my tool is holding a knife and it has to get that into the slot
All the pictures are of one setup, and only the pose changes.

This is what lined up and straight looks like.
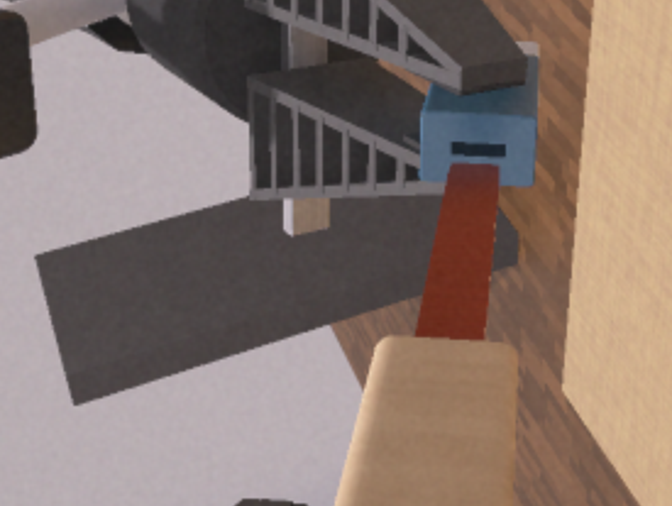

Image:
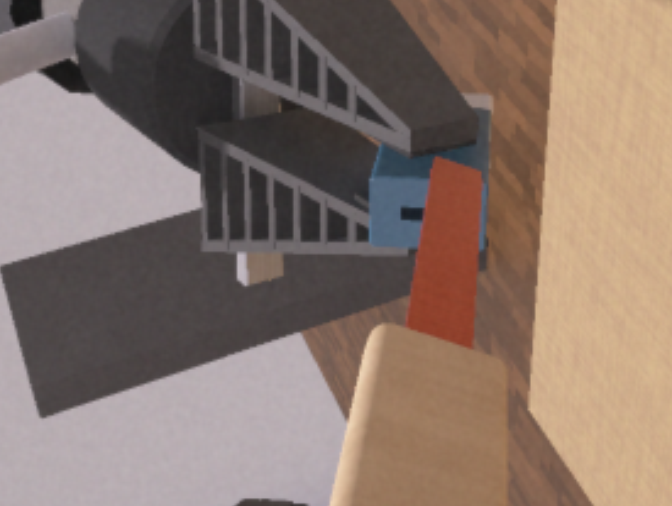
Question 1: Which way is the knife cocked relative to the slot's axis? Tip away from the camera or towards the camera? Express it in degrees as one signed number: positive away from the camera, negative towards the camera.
0
